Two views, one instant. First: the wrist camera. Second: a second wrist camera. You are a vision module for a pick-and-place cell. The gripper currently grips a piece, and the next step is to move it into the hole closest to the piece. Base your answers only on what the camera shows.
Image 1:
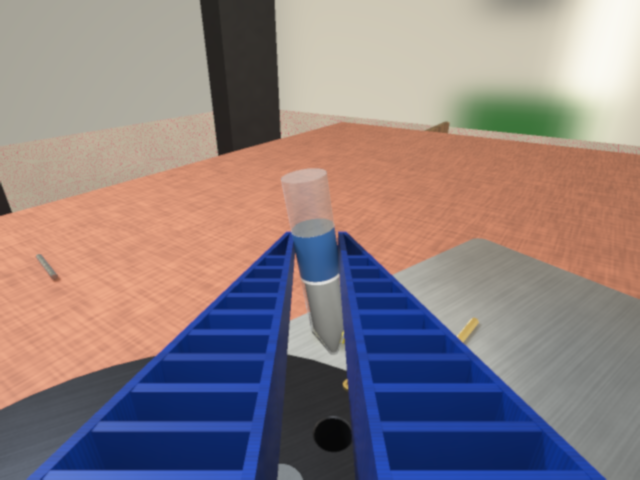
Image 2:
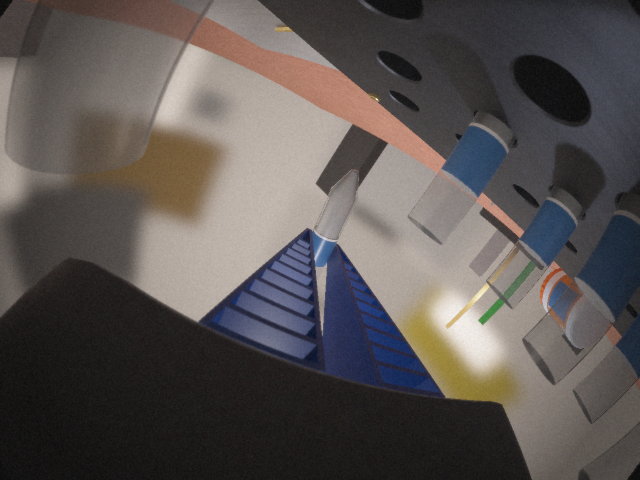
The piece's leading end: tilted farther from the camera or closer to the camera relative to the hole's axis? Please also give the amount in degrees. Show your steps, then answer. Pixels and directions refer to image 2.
If it were straight, the piece would be seen about 95° from end-on
It's seen about 97° from end-on
Its back end leans 97 - 95 = 2° farther from the camera, so its leading end points closer to the camera
Answer: Closer, 2°

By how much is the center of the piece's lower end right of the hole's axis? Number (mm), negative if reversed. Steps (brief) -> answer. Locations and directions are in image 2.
Leading end at (355, 170), hole at (403, 101)
Gap along the axis ≈ 36.3 mm
Pushed straight in, it lands at (400, 102)
Its miss has a component of 2.2 px left
Scale that way ≈ 2.42 px/mm
Offset = 2.2 / 2.42 = 0.9 mm
Answer: -0.9

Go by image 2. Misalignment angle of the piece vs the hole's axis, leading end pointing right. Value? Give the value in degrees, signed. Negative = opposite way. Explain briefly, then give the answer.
Leading end at (355, 170)
30 mm back along its center line: (328, 228)
If it were straight, that would be at (320, 224)
The difference has a component of 9.0 px right
At about 2.14 px/mm, that's 9.0 / 2.14 = 4.2 mm
Its back end leans asin(4.2 / 30) = 8° that way, so its leading end points left
Answer: -8

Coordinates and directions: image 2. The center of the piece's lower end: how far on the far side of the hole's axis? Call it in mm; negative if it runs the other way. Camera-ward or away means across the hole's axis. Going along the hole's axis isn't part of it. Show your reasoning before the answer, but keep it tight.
Image 2: leading end at (355, 170), hole at (403, 101)
Image 1: leading end at (333, 351), hole at (333, 433)
Let g be the gap along the axis, d the offset away from image 2's camera, and s the offset to the right in image 2
s ≈ -0.9 mm
In image 2 it looks 36.2 mm out along the axis: 0.96 g + 0.26 d = 36.2
In image 1 it looks 25.5 mm out along the axis: 0.6 g + 0.77 d - 0.22 s = 25.5
Solving: g = 36.5 mm, d = 4.4 mm
Answer: +4.4
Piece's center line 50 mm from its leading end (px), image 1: (311, 222)
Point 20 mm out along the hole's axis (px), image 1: (333, 395)
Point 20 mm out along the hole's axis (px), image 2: (378, 139)
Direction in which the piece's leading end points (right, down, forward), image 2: [0.38, -0.82, -0.43]
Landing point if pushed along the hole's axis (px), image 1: (332, 422)
